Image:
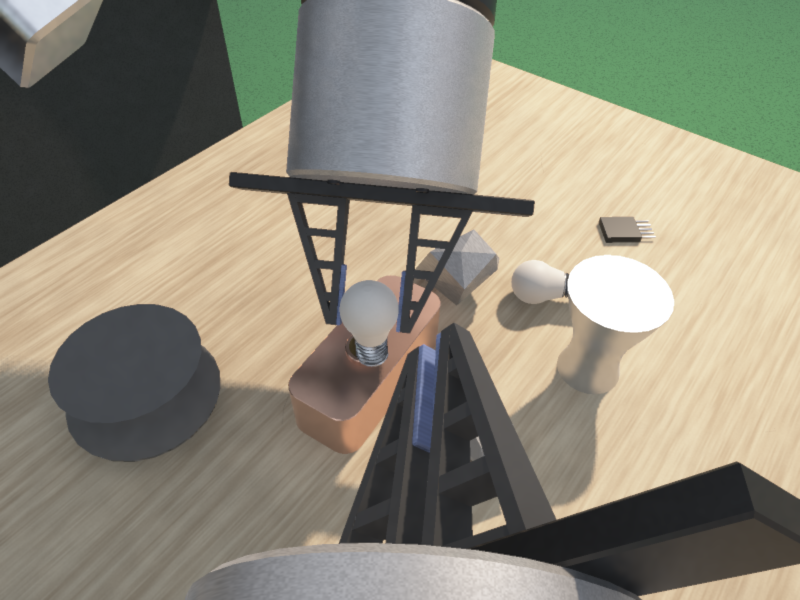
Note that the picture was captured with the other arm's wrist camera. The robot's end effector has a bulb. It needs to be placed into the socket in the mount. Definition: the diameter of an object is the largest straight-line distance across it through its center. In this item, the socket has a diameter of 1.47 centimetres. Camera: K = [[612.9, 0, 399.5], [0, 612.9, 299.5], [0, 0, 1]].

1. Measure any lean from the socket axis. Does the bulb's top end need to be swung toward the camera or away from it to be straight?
The top end needs to be swung toward the camera.

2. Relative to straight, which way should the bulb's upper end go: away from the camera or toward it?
Its upper end should go toward the camera.

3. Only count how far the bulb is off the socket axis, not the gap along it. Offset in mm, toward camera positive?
8 mm

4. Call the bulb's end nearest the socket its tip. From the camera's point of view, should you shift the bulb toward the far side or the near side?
The far side

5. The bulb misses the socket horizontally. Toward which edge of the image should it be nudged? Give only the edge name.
left

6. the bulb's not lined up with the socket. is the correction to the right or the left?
to the left
